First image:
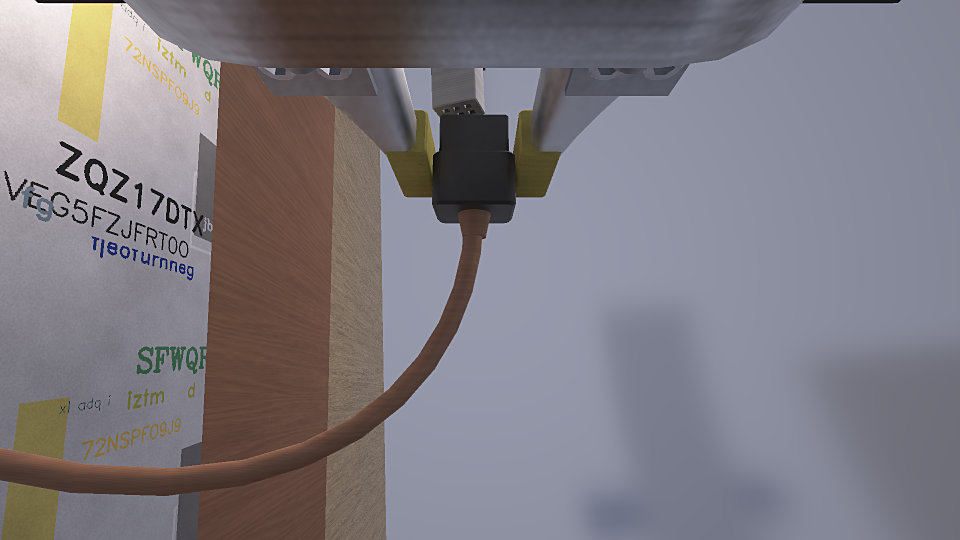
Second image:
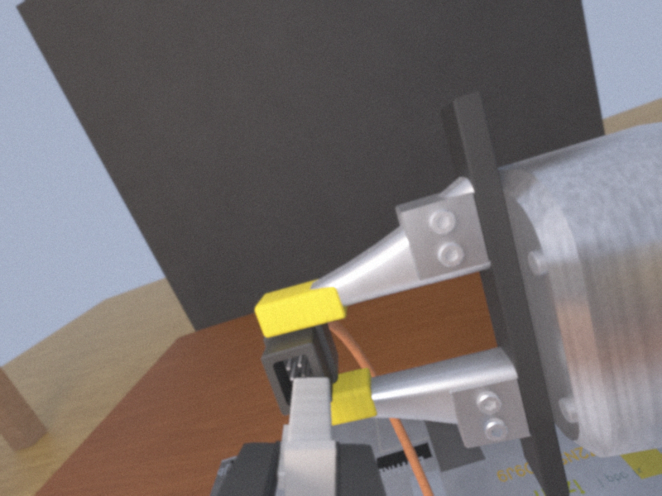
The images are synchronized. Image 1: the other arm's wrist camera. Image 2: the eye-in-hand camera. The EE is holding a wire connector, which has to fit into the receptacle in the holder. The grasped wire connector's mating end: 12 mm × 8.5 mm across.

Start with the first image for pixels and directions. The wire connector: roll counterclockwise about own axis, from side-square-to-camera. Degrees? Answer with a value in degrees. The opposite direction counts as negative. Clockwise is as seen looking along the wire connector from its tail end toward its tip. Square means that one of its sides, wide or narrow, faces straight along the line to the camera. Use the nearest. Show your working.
Across its tip, its midline runs from (437, 116) to (480, 106)
Square to the camera, that would run from (435, 112) to (481, 111)
So it's rolled about 20° clockwise
=> -20
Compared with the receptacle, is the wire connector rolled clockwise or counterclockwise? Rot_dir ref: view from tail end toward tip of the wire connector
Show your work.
Across its tip, its midline runs from (437, 116) to (480, 106)
Matched to the receptacle, that would run from (436, 112) to (481, 110)
So it's rolled about 18° clockwise
=> clockwise
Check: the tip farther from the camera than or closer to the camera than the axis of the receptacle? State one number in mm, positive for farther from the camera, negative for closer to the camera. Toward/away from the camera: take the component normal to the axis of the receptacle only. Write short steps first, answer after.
The first image: tip at (459, 111), receptacle at (474, 128)
The second image: tip at (311, 399), receptacle at (297, 380)
Let g be the gap along the axis, d the offset away from the first image's camera, and s the offset to the right in the first image
s ≈ -4.1 mm
In the first image it looks 4.1 mm out along the axis: 0.86 g - 0.5 d - 0.01 s = 4.1
In the second image it looks 4.3 mm across the axis (right is positive): -0.86 d - 0.51 s = 4.3
Solving: g = 3.2 mm, d = -2.6 mm
=> -2.6
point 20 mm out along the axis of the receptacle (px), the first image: (474, 61)
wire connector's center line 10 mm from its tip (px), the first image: (457, 76)
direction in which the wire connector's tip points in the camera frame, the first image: [0.04, 0.99, -0.13]
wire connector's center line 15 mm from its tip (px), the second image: (310, 446)
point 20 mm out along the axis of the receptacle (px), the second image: (285, 437)
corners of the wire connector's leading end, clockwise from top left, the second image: (293, 377), (329, 376), (329, 420), (294, 421)
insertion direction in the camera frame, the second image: [0.02, -0.20, 0.98]
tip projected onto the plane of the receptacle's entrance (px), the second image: (312, 391)
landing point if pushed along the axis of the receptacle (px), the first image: (458, 122)
